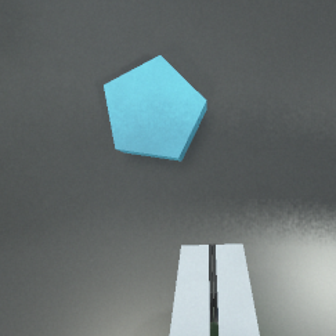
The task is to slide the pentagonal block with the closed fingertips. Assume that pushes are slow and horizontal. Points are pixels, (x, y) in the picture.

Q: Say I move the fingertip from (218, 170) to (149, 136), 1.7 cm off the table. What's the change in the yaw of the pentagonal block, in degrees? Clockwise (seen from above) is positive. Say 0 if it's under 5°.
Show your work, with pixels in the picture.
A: In the picture, it goes mostly left.
The center of mass is at (155, 113).
The push's line passes below the center of mass.
Pushing left, below the center of mass, turns it clockwise.
Answer: 39
